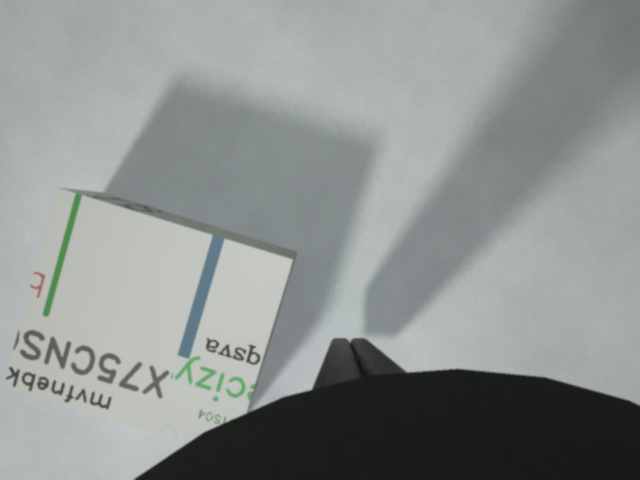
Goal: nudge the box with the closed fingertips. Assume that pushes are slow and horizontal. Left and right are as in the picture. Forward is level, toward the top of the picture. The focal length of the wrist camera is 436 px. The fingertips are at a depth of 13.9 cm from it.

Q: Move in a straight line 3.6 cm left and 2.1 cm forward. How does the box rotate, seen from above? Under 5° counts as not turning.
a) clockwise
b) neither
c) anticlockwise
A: c

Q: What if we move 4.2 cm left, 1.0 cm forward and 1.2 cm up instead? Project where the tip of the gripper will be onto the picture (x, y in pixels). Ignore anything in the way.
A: (206, 342)
